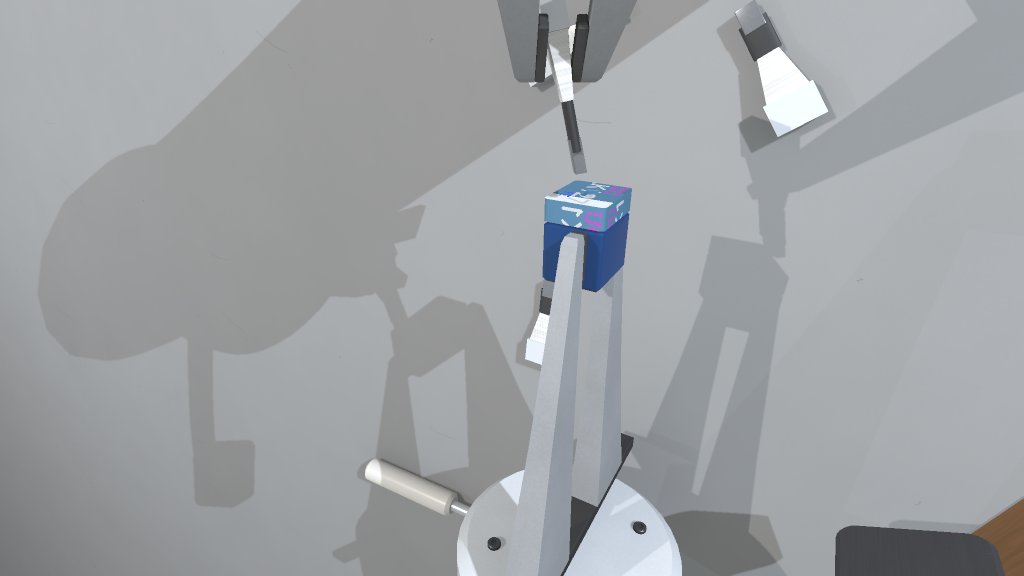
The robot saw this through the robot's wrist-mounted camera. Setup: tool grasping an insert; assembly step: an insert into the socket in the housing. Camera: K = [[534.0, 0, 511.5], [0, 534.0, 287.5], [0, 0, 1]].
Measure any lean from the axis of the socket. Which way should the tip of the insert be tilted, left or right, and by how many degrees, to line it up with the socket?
Left, 14 degrees

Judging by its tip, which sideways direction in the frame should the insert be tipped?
Left

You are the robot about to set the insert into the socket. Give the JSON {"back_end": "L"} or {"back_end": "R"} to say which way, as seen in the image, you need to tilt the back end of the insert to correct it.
{"back_end": "R"}

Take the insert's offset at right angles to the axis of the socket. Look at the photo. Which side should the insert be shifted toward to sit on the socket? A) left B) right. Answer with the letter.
B

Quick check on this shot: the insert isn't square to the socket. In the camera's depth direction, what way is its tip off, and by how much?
Toward the camera, 6°

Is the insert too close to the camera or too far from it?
Too close

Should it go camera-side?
No.
